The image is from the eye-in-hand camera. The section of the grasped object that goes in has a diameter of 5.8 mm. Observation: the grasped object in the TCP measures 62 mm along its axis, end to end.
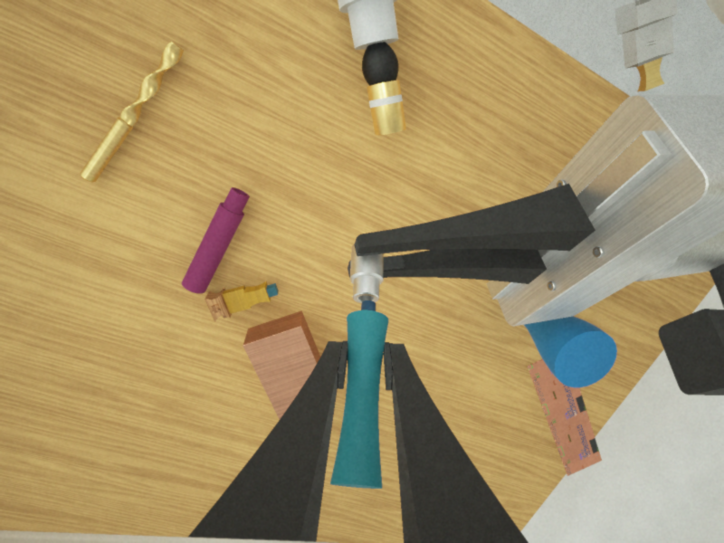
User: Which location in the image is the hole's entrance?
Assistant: (365, 298)
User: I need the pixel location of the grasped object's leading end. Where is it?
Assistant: (368, 303)
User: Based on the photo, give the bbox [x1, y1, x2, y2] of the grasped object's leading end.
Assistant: [361, 300, 376, 306]
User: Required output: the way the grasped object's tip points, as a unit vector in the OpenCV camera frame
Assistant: [0.07, -0.84, 0.54]
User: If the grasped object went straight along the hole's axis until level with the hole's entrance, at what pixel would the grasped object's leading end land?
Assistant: (369, 298)
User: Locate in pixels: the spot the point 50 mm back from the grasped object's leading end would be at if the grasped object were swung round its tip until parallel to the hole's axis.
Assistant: (364, 443)
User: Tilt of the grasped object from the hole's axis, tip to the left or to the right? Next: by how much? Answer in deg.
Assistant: right, 2°
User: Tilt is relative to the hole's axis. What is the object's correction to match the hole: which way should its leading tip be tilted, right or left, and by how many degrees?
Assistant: Left, 2 degrees
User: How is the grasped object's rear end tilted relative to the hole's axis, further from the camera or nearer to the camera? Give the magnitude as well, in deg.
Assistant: nearer, 3°
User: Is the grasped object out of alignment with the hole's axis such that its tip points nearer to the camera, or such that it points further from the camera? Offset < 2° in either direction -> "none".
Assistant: further
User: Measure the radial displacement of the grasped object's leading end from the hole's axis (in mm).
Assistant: 1.4 mm
